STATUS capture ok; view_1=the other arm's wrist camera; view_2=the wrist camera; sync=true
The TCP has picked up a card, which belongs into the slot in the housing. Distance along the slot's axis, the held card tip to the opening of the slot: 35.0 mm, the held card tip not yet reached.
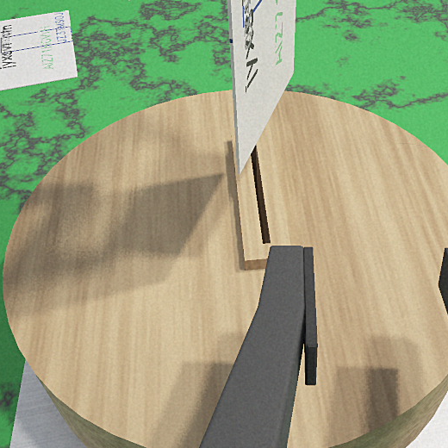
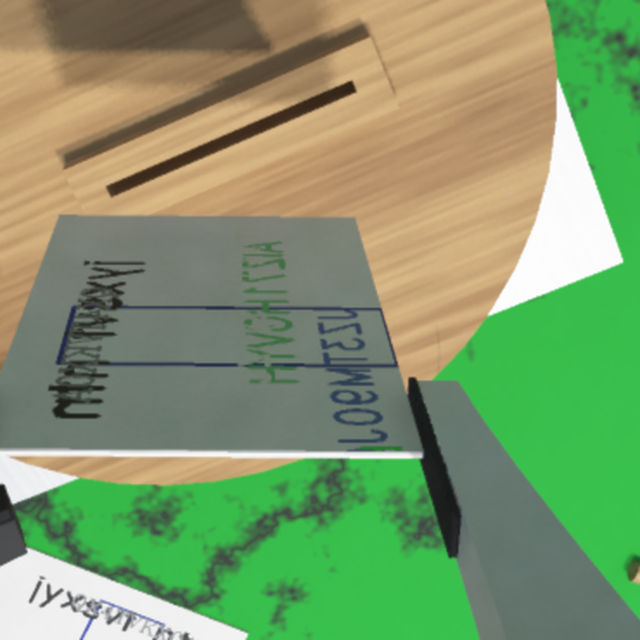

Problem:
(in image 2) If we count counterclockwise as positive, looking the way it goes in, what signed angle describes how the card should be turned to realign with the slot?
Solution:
24°
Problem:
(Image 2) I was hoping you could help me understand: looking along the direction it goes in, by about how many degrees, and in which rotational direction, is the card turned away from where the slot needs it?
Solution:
24° clockwise
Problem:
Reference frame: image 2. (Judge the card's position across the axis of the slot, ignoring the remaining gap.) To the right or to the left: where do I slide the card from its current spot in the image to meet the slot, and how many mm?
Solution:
To the right, 4 mm
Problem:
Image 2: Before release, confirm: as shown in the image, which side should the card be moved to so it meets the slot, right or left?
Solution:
Right
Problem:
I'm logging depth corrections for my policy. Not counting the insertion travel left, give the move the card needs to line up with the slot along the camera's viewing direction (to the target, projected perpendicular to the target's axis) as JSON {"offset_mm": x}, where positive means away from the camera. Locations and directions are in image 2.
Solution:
{"offset_mm": -5}
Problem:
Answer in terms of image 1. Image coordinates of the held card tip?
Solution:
(267, 119)
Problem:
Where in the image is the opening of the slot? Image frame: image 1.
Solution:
(258, 187)
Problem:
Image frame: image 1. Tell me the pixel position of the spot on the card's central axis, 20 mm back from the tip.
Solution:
(267, 64)
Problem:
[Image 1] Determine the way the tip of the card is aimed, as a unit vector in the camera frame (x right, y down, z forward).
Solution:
[0.03, 0.64, 0.77]
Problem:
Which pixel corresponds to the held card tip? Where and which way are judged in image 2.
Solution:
(207, 217)
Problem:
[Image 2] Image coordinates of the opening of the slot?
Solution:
(229, 139)
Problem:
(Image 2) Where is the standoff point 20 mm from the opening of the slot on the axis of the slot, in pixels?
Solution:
(229, 167)
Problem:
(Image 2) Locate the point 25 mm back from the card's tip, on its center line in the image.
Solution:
(205, 267)
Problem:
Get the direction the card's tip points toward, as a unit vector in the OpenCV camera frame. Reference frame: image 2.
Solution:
[0.00, -0.36, 0.93]
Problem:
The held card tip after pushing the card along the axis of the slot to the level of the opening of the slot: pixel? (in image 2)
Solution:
(209, 164)
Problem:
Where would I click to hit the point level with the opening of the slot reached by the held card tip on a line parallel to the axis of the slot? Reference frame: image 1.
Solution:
(268, 197)
